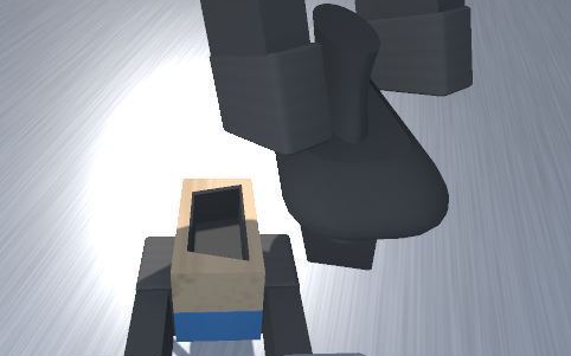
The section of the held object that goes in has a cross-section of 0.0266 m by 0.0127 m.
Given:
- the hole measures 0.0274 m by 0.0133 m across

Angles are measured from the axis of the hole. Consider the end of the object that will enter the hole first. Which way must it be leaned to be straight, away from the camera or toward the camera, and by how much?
Toward the camera, 5°

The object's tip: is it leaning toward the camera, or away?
away

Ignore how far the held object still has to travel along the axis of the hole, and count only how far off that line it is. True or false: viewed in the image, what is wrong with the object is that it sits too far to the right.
True

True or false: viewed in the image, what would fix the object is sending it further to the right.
False

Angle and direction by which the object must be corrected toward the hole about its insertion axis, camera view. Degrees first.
2° counterclockwise

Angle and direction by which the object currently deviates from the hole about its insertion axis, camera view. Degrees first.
2° clockwise

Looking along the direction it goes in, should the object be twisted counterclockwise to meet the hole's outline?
Yes.

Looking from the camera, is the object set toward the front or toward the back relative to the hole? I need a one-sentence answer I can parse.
It is set toward the front.

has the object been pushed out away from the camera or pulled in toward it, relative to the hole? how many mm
pulled in toward the camera, 4.5 mm

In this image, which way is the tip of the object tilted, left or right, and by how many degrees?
Right, 4 degrees

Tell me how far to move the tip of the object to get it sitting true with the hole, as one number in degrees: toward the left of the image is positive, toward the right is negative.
4°

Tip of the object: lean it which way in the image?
Left
